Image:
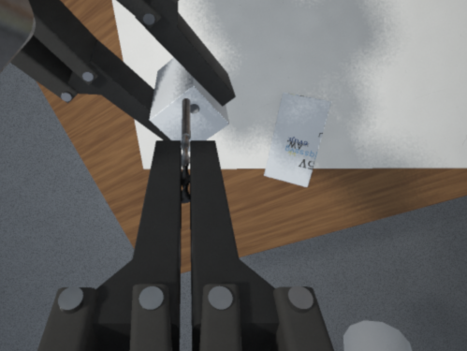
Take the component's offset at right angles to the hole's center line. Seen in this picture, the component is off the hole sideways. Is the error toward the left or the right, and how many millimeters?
Toward the left, 3 mm
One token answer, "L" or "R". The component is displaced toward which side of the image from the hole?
L
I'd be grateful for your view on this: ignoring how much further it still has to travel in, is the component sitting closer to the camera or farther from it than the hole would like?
closer
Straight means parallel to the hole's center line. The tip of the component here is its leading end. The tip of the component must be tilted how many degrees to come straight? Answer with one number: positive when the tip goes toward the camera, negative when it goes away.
-4°
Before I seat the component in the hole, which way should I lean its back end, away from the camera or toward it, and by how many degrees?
Toward the camera, by 4 degrees.
